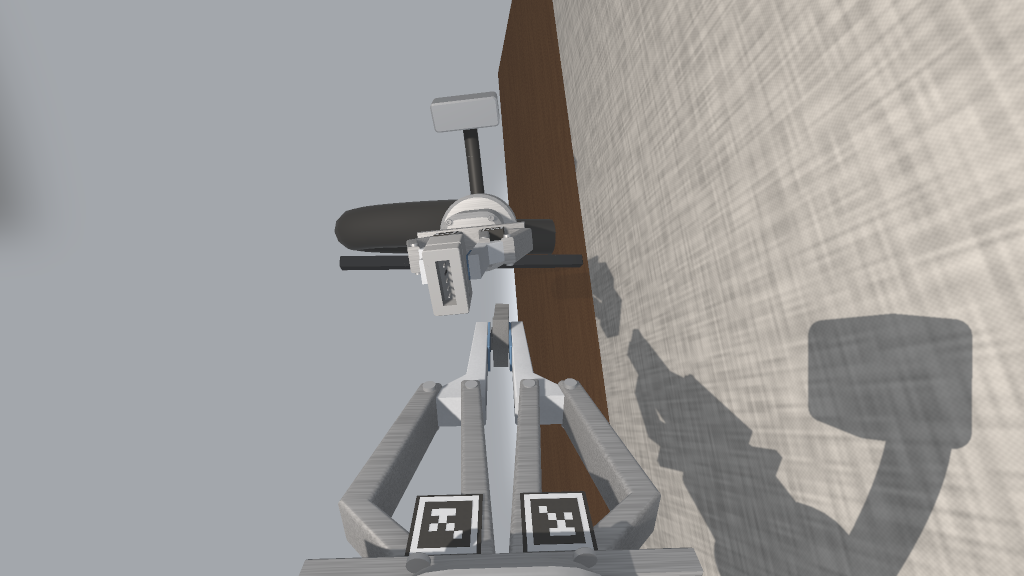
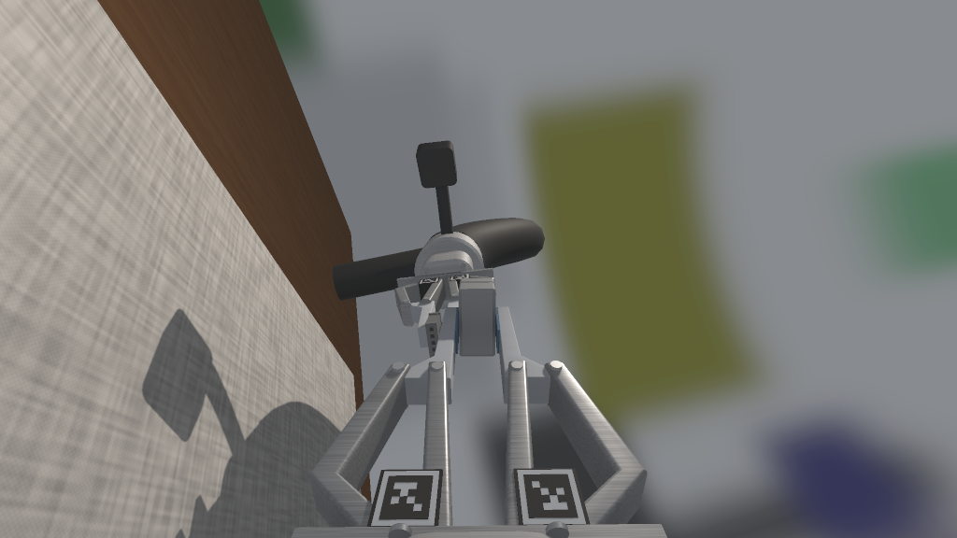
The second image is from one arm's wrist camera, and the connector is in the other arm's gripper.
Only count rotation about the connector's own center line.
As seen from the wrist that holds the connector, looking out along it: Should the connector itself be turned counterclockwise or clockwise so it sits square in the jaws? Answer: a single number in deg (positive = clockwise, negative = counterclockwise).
0
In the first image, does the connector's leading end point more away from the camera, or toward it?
Away
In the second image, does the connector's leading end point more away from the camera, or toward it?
Toward
